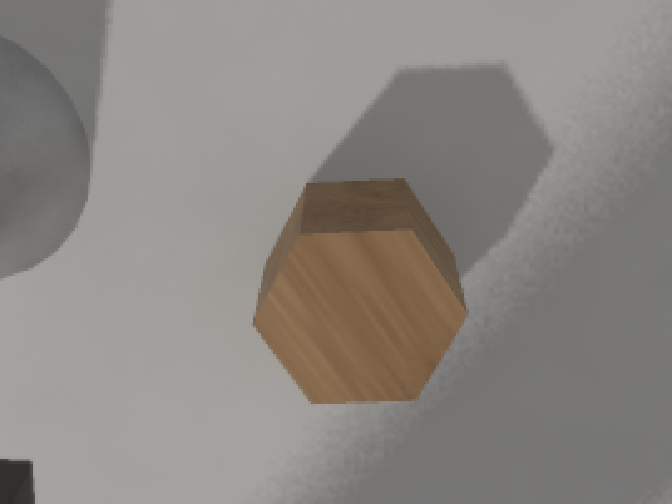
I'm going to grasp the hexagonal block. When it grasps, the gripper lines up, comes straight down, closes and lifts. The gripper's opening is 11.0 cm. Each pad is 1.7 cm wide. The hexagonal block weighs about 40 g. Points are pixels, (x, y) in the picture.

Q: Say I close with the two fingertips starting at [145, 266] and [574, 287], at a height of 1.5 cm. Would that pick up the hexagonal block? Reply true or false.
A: true
